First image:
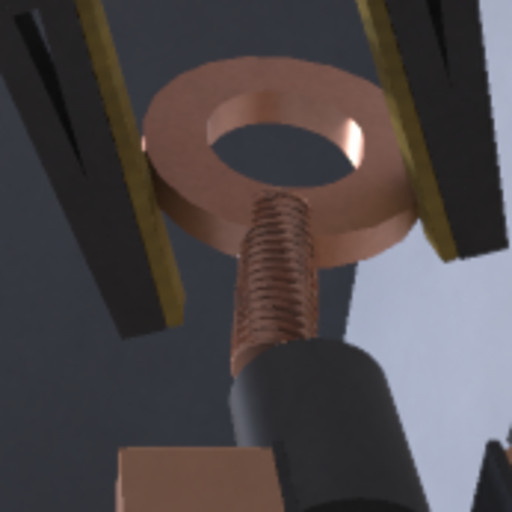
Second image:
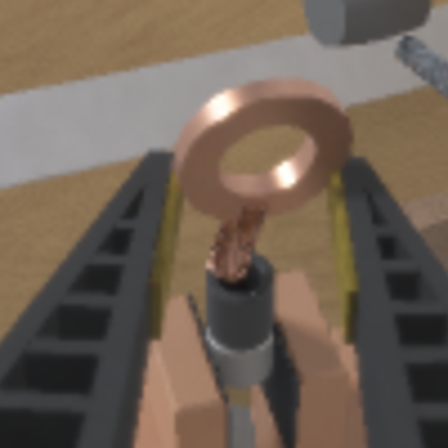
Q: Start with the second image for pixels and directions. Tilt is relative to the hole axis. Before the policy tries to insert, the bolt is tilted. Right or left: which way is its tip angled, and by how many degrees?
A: Left, 12 degrees
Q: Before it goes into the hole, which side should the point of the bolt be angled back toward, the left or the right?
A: It should be angled back toward the right.
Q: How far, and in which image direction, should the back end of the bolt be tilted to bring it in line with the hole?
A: 12° to the left
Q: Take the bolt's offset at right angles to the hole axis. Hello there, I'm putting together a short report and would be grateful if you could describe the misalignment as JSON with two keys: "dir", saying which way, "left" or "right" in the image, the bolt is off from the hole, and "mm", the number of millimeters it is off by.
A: {"dir": "left", "mm": 1.9}
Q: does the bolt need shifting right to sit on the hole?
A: yes
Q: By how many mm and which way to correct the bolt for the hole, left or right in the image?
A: 1.9 mm right
